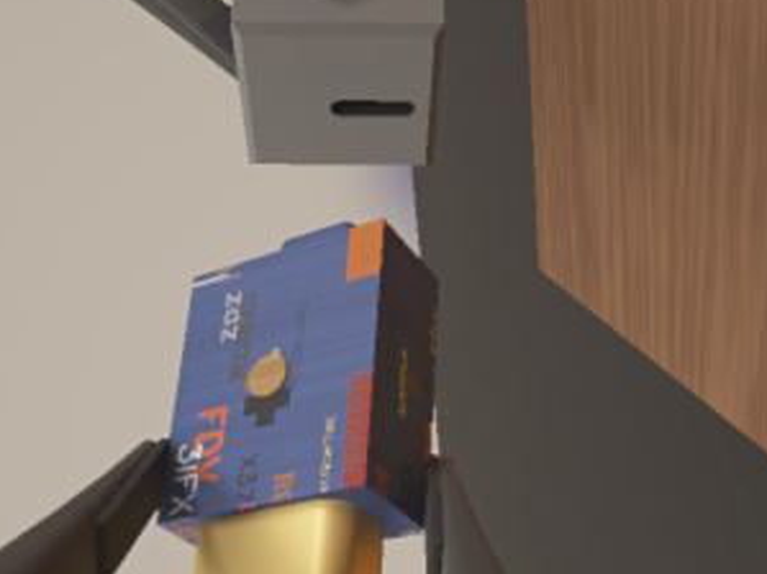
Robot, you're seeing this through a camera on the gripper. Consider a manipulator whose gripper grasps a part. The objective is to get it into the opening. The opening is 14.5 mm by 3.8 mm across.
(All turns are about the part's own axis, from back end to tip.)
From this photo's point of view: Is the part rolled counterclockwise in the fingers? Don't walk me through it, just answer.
yes
